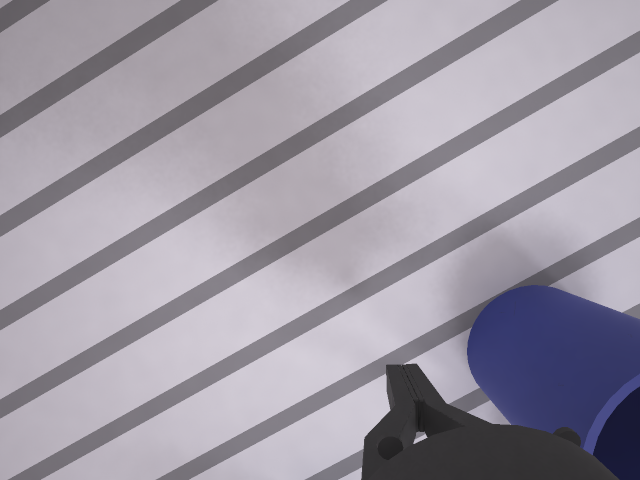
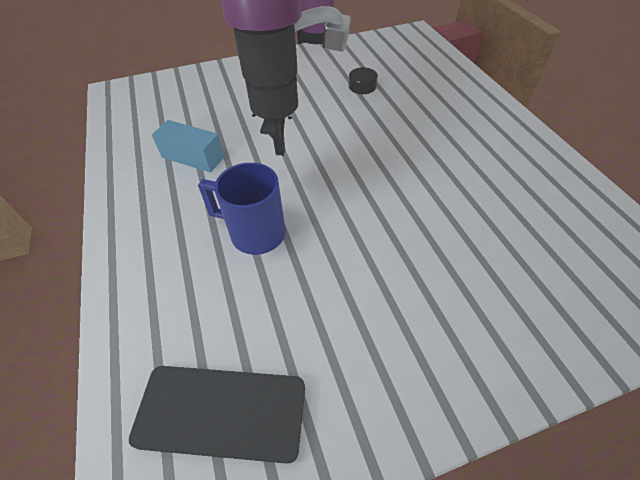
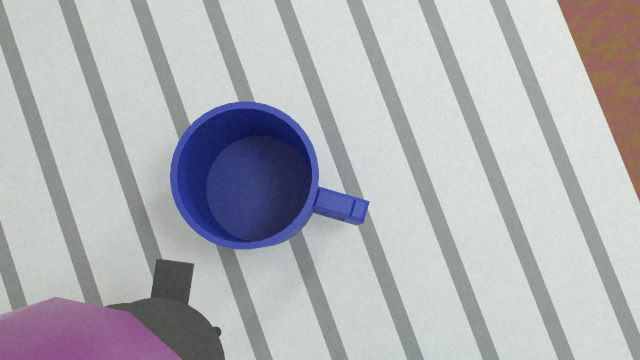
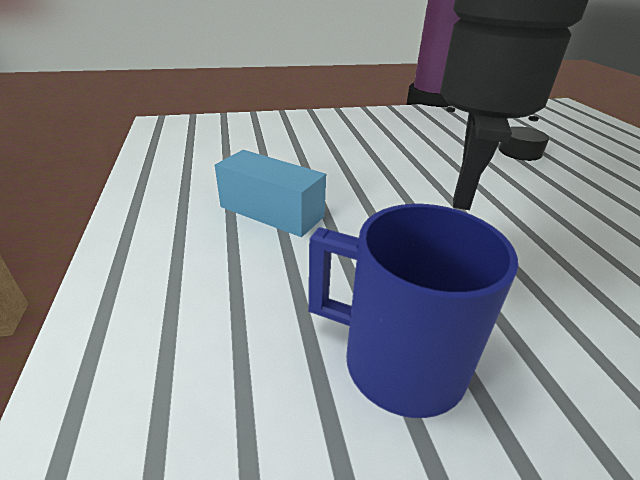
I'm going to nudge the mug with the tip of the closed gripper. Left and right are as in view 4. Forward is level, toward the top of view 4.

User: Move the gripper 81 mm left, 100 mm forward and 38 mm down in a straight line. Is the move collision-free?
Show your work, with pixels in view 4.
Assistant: Path of the gripper's tip: (461, 204) to (336, 182)
Height above the table: 65 mm to 27 mm
Nothing is in the way.
Answer: Yes.
